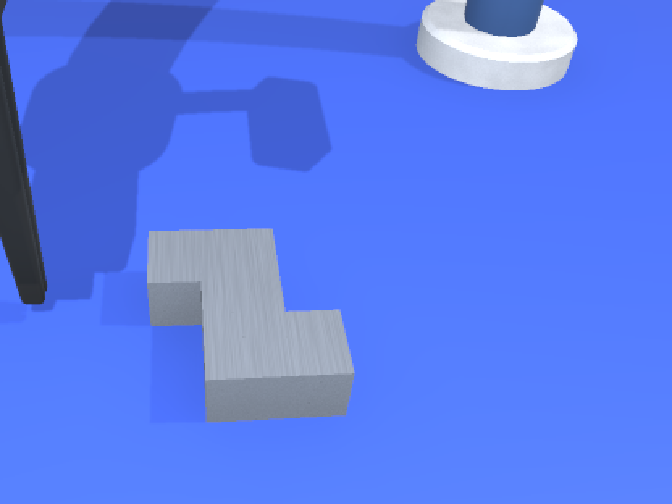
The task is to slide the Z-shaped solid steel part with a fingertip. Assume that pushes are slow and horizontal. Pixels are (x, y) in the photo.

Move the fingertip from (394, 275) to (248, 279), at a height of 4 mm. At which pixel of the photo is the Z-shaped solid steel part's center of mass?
(241, 318)

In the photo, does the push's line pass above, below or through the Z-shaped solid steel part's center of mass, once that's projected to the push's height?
Above it

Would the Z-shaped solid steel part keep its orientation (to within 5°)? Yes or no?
No
